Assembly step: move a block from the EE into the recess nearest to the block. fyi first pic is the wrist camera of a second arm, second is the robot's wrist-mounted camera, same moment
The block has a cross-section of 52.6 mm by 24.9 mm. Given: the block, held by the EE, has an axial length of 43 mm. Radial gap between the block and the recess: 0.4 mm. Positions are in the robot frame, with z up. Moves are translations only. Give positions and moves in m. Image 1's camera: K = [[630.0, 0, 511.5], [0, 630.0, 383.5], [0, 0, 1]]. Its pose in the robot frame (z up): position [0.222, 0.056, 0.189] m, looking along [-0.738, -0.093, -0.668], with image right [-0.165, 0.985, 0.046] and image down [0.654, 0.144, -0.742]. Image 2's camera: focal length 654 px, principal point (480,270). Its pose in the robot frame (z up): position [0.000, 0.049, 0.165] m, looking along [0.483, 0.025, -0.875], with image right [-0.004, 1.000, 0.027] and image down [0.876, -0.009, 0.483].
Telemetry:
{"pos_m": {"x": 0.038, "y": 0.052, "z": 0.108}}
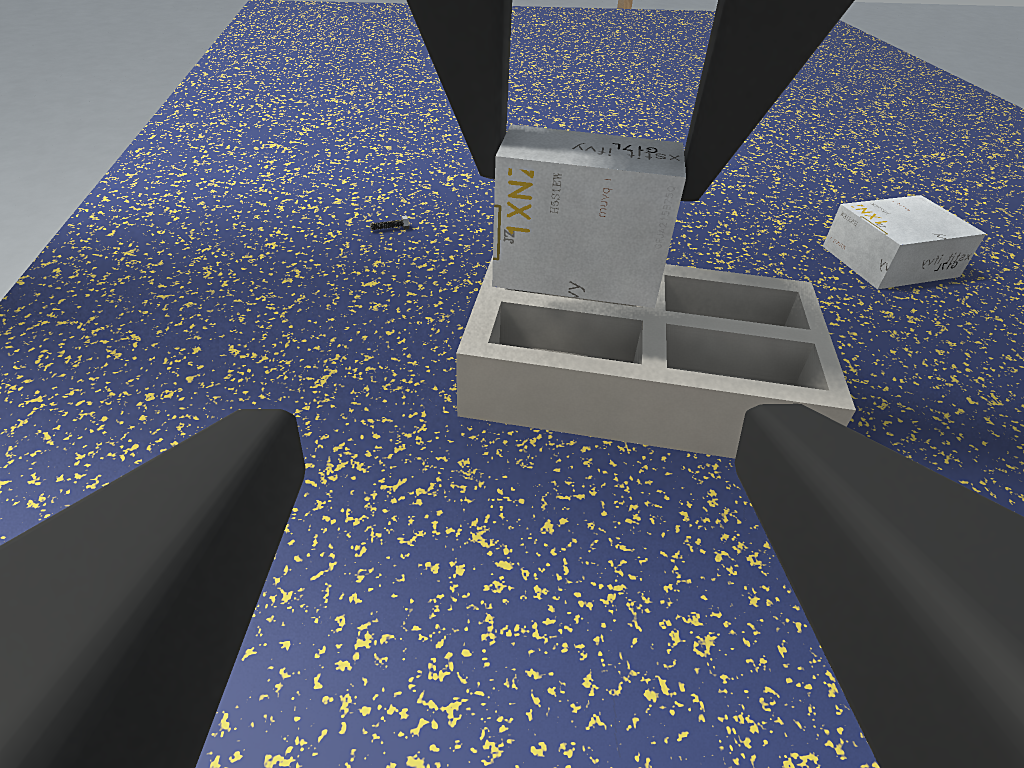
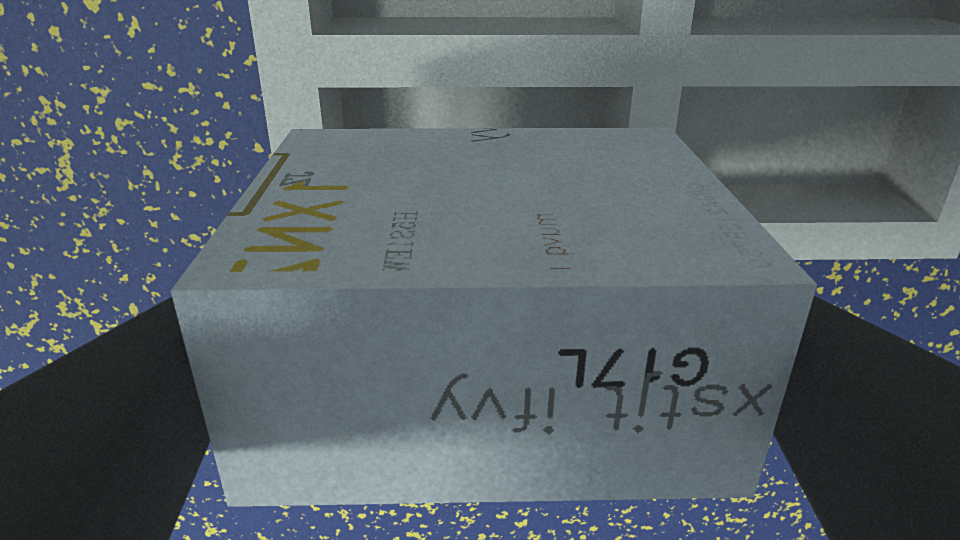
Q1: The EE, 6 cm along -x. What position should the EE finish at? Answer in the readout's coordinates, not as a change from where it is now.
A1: {"x": -0.022, "y": 0.052, "z": 0.108}
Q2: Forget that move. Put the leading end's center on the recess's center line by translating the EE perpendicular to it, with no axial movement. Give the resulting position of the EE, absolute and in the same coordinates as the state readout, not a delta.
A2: {"x": 0.038, "y": 0.052, "z": 0.108}
